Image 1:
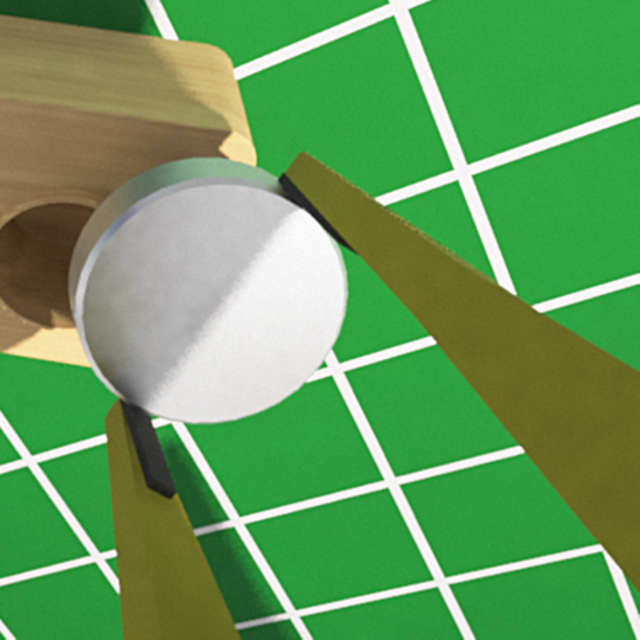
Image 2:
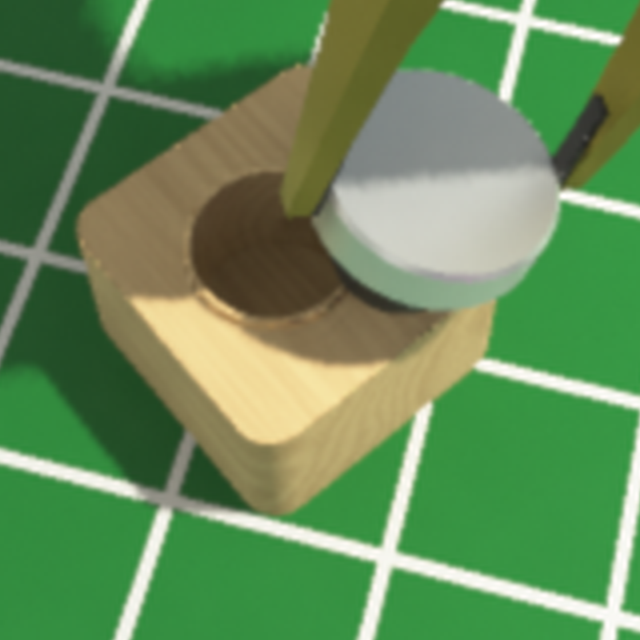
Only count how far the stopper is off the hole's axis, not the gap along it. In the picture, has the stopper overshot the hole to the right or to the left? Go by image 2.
It has overshot to the right.

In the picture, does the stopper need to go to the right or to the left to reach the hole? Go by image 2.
It needs to go to the left.

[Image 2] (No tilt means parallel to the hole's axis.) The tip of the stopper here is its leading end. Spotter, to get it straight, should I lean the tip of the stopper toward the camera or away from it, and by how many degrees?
Away from the camera, 3°

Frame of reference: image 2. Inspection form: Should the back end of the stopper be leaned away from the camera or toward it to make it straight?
The back end should be leaned 3° toward the camera.

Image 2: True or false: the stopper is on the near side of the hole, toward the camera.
True

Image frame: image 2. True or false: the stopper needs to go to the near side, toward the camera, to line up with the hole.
False

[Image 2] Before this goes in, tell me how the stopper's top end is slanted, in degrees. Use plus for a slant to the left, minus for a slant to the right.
-15°

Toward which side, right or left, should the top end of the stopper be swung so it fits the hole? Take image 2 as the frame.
left
